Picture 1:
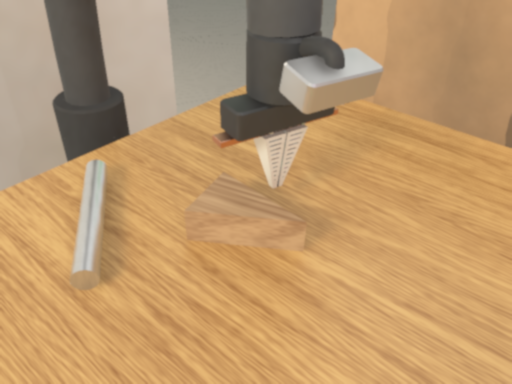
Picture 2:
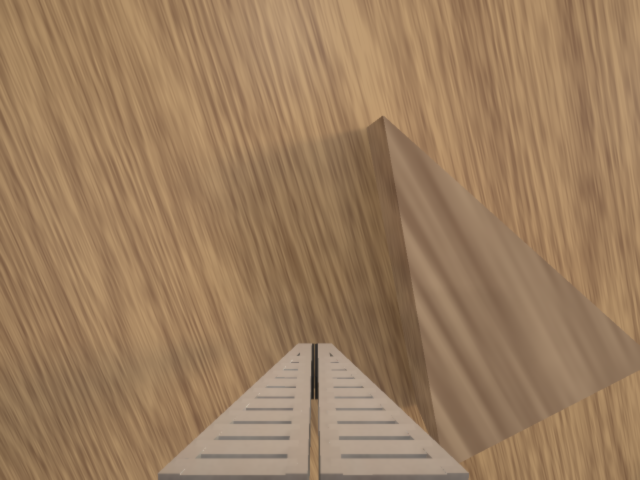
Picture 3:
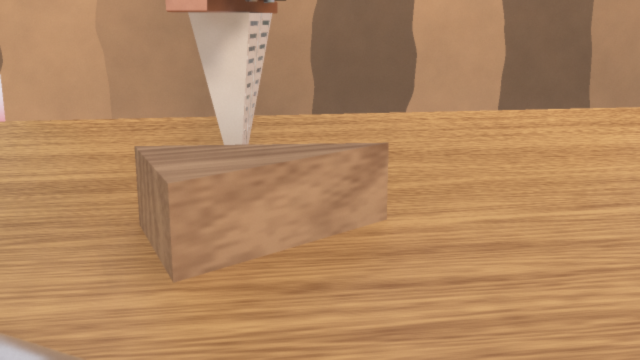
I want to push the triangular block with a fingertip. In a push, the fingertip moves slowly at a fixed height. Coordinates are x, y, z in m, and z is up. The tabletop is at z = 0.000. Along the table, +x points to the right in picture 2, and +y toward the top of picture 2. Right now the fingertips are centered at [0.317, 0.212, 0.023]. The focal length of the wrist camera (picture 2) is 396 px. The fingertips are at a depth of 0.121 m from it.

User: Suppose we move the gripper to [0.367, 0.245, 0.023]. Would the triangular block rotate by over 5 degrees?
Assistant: Yes.

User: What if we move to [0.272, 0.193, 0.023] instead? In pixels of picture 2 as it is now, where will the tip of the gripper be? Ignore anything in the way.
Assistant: [170, 410]
